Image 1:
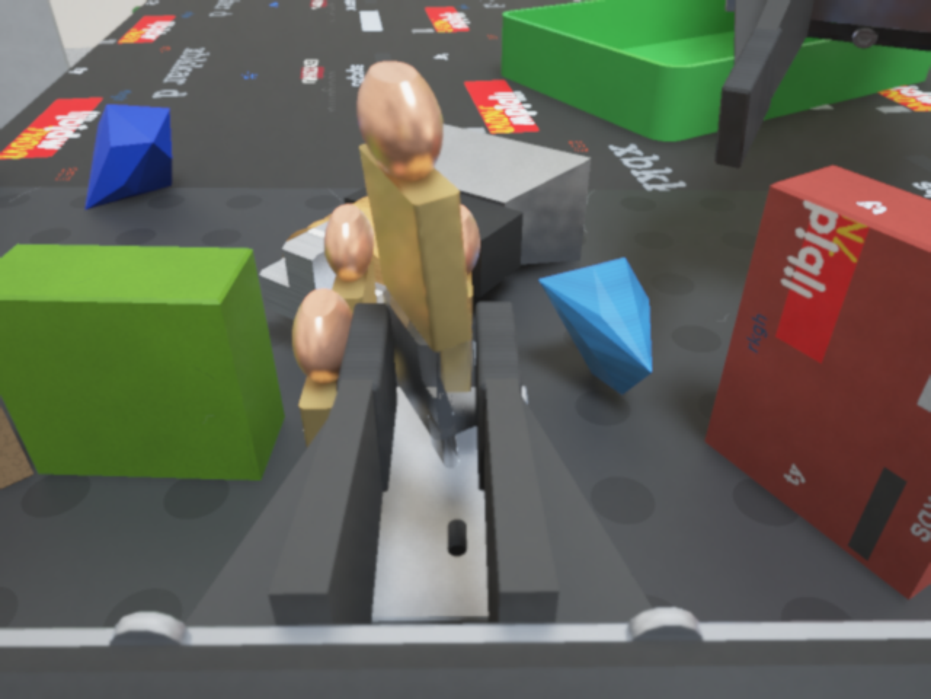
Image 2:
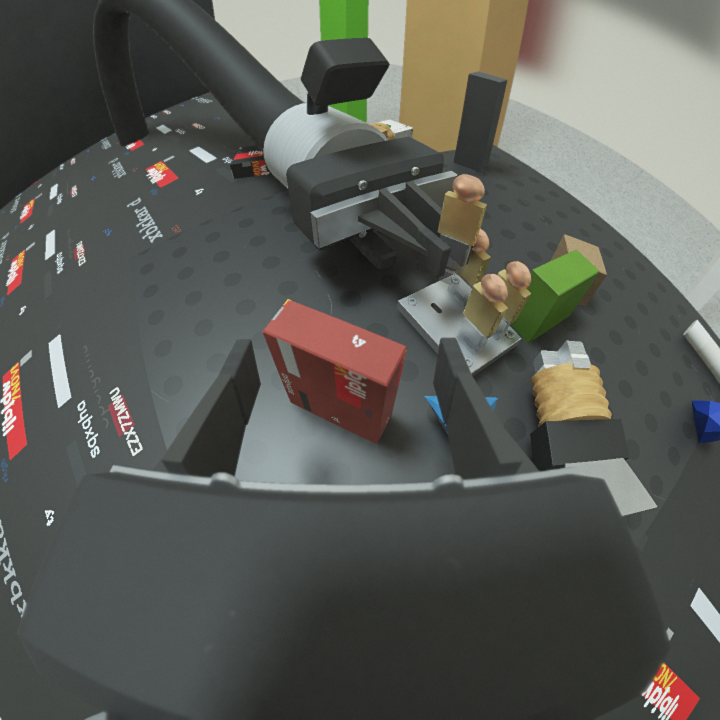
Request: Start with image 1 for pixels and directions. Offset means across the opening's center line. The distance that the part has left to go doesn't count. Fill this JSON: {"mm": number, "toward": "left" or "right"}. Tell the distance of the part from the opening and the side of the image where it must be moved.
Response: {"mm": 1.7, "toward": "right"}
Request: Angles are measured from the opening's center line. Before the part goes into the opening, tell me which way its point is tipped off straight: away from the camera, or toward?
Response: Away
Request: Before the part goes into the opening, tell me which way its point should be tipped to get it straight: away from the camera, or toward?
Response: Toward
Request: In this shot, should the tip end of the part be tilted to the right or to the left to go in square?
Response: It should be tilted to the left.
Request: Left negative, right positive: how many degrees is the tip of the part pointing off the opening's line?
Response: 4°
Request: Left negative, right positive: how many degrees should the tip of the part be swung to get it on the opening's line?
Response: -4°
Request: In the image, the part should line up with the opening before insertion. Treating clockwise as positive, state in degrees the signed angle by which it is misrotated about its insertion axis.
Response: -25°
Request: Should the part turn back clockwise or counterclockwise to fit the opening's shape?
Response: clockwise
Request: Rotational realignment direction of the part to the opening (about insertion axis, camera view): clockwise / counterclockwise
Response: clockwise
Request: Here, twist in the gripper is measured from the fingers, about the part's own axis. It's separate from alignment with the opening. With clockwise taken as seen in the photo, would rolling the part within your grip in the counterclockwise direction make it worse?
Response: Yes
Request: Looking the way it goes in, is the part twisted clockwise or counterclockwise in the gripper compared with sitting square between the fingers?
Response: It's twisted counterclockwise in the gripper.
